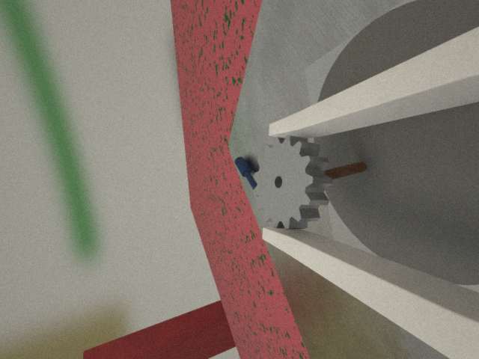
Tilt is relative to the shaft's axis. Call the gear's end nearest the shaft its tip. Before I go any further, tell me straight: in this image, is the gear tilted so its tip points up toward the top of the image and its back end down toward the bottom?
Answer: No
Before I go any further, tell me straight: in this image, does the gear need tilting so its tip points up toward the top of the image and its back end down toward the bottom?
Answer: Yes
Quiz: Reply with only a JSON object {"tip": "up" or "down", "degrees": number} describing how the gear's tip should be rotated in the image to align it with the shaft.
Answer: {"tip": "up", "degrees": 14}
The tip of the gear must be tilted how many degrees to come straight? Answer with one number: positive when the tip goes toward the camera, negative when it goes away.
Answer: +13°
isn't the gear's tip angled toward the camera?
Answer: no
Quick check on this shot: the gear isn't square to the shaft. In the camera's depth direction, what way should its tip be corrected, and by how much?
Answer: Toward the camera, 13°
